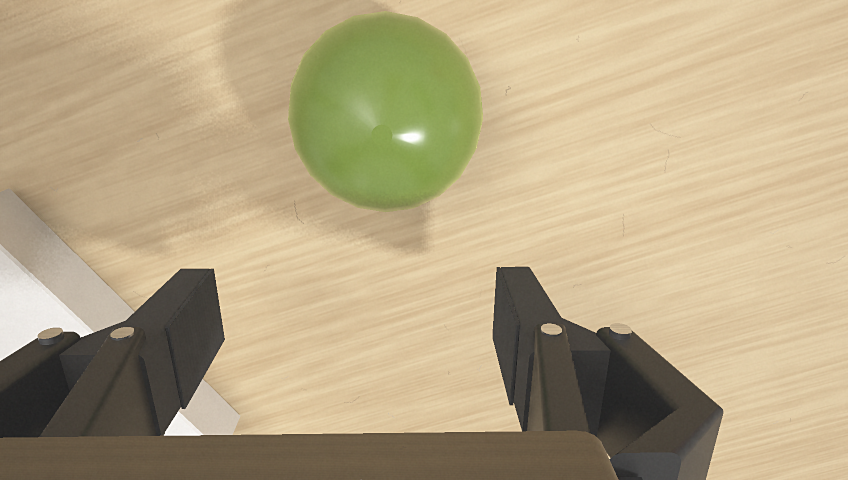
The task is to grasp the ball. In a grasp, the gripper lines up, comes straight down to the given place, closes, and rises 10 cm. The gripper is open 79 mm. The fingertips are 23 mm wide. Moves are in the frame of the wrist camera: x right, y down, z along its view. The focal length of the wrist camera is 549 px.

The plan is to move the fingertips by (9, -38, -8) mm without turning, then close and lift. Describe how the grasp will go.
It's held firmly, and lifts cleanly.

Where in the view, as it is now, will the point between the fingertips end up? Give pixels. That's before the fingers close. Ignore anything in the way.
(385, 167)
